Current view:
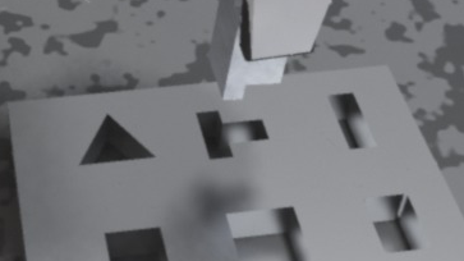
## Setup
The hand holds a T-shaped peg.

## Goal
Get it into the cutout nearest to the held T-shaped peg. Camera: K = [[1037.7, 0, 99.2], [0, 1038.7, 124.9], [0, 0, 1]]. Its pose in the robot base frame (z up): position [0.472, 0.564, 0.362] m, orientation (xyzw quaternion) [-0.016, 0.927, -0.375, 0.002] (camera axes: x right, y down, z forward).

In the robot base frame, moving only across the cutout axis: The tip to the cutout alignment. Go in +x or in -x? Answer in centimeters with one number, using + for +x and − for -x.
0.04
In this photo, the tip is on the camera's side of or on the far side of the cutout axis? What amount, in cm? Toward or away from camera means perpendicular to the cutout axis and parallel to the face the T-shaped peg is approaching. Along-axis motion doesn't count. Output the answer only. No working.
0.33 cm to the camera's side
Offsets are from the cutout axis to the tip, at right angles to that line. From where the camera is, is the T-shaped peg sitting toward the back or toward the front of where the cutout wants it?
front
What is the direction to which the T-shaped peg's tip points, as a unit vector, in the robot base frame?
[0.06, 0.02, -1.00]
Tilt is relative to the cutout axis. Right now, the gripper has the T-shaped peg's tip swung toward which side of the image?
Left
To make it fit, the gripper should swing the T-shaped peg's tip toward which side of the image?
Right
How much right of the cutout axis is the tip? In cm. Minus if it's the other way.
0.10
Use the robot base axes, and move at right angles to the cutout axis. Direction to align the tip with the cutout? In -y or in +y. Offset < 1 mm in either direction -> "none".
-y
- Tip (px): (246, 77)
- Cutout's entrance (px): (234, 132)
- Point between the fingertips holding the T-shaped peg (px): (260, 8)
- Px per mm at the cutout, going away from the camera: 2.6
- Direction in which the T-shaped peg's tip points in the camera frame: [-0.07, 0.70, 0.71]
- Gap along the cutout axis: 2.38 cm
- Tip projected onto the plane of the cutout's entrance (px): (236, 141)
